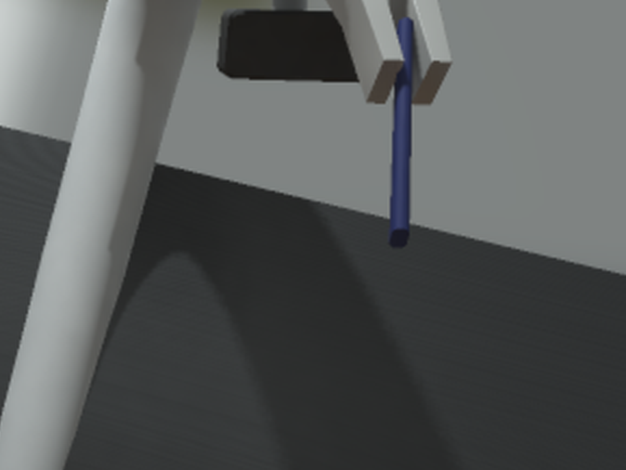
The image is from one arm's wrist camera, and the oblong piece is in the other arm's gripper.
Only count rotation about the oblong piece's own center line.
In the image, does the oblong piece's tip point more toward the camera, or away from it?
toward
